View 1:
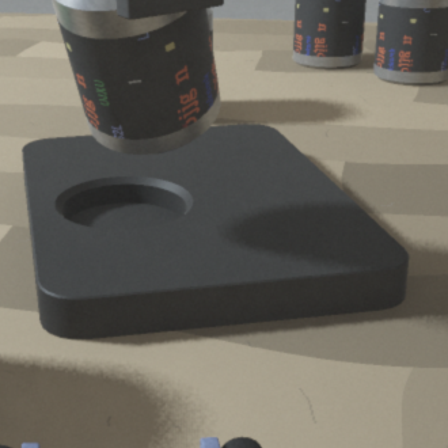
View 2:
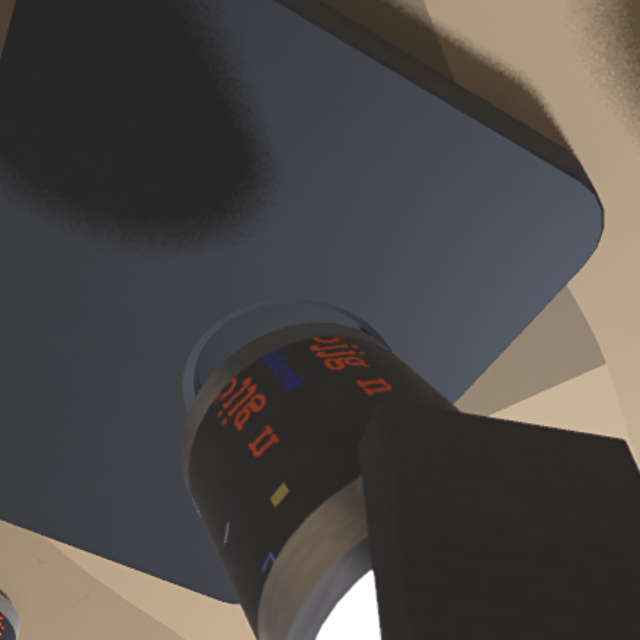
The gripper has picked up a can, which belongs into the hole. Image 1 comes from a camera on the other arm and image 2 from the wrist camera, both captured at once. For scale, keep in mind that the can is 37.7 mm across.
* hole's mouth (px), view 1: [123, 201]
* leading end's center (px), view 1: [154, 114]
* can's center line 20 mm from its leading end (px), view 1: [142, 57]
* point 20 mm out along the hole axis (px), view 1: [122, 139]
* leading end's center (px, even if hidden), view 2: [294, 433]
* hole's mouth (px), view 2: [289, 393]
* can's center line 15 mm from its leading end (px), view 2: [331, 482]
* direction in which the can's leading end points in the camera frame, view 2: [-0.26, -0.54, 0.80]
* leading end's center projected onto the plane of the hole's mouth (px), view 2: [296, 319]
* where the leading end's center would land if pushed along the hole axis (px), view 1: [156, 218]

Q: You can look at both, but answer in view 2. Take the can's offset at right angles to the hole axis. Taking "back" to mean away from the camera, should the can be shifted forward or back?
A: back

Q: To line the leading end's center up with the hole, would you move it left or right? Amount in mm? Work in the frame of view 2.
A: 1 mm left

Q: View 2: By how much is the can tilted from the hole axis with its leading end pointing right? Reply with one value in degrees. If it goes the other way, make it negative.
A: -21

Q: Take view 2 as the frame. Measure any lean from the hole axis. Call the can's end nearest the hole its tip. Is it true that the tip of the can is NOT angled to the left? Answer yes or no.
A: no

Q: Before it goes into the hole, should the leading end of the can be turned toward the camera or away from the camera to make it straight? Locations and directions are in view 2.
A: toward
